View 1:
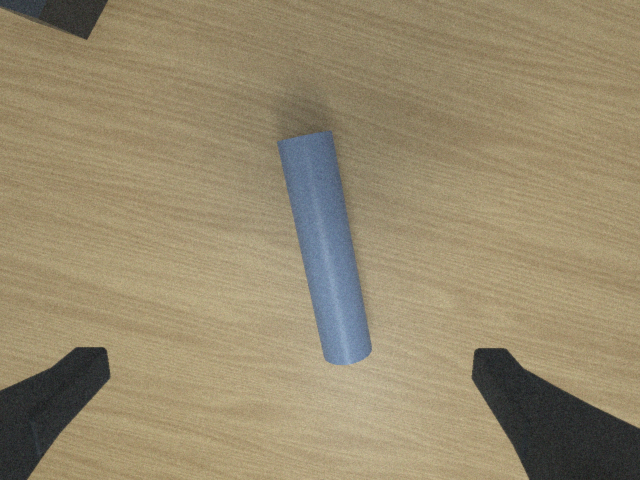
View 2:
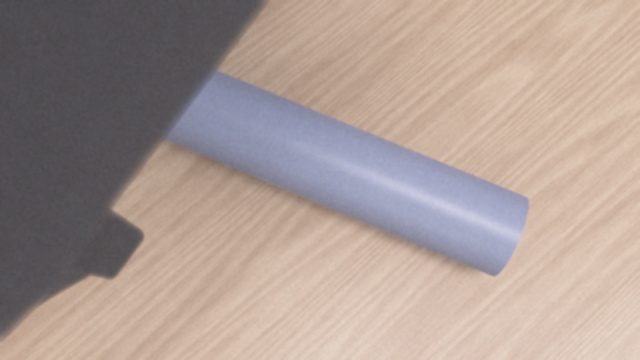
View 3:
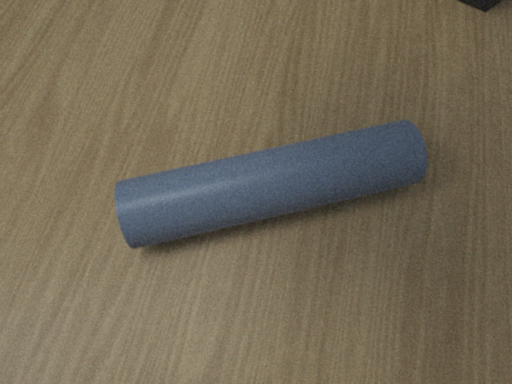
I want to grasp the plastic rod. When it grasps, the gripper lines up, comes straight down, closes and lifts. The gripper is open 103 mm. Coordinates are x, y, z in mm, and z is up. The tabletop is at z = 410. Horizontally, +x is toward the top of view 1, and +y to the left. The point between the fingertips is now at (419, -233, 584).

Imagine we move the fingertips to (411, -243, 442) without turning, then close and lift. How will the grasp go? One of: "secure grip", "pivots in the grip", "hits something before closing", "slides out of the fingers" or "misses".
slides out of the fingers

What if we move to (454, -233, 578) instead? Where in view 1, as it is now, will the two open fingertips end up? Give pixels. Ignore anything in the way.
(104, 238) and (476, 237)

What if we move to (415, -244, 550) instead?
(187, 324) and (466, 324)

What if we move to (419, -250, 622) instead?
(93, 471) and (637, 475)
